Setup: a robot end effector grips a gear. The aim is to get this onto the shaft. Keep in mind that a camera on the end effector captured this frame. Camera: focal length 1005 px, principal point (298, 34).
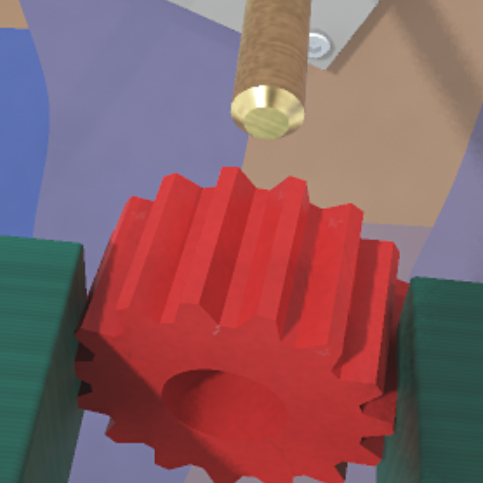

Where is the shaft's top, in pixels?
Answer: (266, 123)

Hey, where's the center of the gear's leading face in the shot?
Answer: (258, 270)

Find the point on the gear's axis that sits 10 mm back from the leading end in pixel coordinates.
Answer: (234, 368)

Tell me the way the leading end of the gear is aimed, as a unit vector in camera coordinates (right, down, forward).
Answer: [0.17, -0.63, 0.76]

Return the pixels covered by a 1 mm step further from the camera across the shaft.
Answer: 6.7

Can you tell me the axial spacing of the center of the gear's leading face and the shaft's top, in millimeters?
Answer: 19

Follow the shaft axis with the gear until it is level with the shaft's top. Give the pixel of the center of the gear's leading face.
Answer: (272, 120)

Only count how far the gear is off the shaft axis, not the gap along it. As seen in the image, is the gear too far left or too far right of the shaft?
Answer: Too far right

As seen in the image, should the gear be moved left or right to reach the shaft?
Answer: Left

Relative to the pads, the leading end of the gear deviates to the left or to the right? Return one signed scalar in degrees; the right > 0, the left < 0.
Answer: 7.0

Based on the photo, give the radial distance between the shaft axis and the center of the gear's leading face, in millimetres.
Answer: 1
